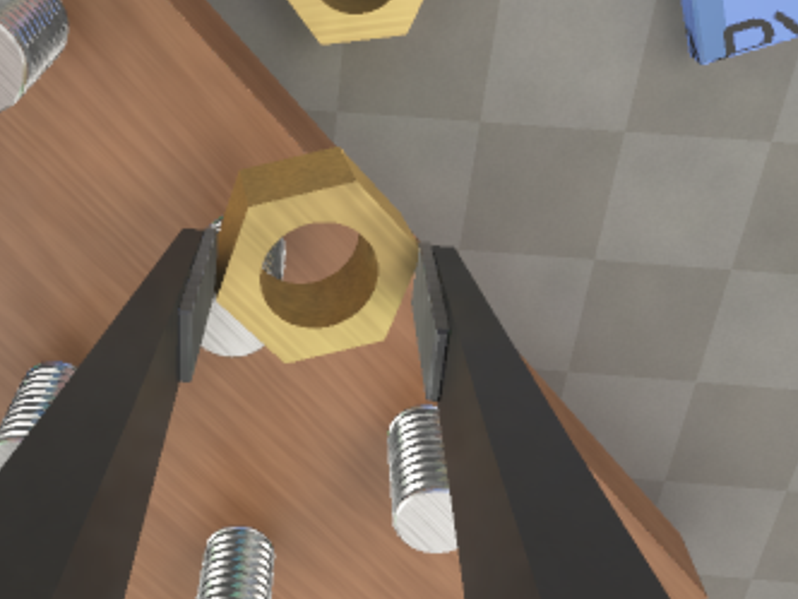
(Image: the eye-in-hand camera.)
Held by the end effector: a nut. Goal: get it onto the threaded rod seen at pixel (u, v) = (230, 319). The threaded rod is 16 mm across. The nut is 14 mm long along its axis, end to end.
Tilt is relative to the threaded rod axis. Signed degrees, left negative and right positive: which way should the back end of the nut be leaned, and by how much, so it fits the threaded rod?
-10.2°
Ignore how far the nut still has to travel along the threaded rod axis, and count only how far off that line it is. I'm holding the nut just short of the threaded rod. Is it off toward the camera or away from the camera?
It's off toward the camera.
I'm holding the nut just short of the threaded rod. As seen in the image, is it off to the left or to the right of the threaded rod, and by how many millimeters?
To the right, 9.8 mm
